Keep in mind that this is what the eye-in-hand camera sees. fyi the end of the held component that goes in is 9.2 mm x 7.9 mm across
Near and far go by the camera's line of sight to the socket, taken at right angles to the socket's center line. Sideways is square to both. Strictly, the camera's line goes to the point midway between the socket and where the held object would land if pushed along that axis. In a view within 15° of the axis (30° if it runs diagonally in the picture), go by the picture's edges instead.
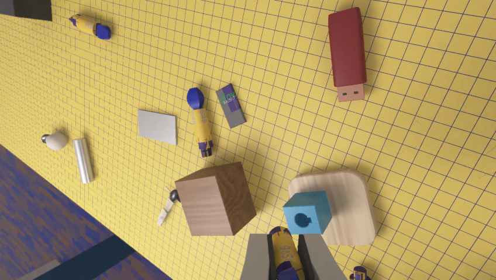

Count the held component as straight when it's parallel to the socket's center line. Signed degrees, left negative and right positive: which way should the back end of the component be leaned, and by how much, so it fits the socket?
-20.7°
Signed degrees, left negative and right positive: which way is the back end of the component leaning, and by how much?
+20.7°
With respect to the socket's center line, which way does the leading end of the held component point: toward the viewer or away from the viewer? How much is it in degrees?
24.5 degrees away
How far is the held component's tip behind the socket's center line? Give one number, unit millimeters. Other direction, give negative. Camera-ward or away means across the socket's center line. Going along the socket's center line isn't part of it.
-3.2
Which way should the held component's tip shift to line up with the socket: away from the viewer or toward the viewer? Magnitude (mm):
3.2 mm away
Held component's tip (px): [278, 233]
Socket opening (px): [301, 220]
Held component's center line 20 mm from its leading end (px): [283, 252]
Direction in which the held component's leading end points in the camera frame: [0.00, -0.09, 1.00]
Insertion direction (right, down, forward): [0.51, -0.22, 0.83]
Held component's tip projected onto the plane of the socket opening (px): [297, 211]
